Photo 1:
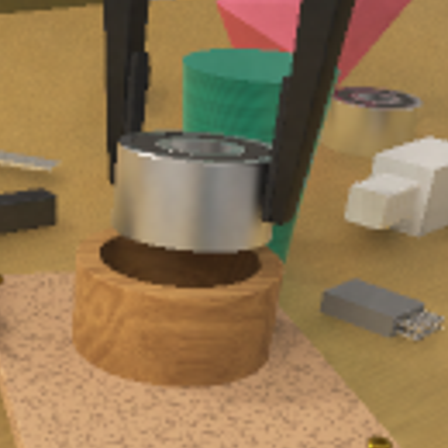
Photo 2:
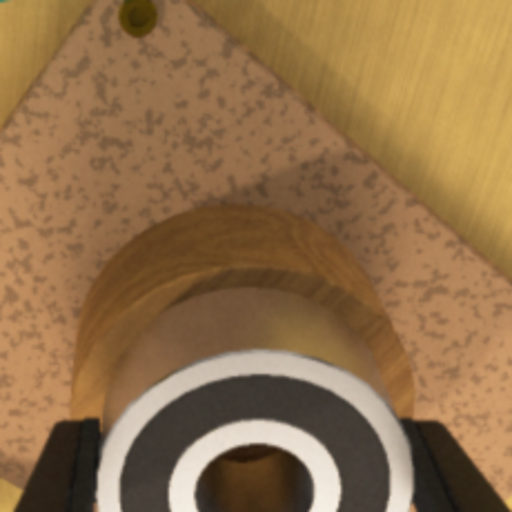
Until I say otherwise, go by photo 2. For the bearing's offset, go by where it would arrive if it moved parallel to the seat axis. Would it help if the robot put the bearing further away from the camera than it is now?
Yes
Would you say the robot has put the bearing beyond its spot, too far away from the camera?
No
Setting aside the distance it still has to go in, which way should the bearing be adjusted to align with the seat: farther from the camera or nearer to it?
Farther
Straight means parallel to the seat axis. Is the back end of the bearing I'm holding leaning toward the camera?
Yes.
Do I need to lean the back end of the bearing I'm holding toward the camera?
No.
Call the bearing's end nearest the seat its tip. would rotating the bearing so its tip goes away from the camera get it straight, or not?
no
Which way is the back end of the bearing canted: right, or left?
It's canted left.
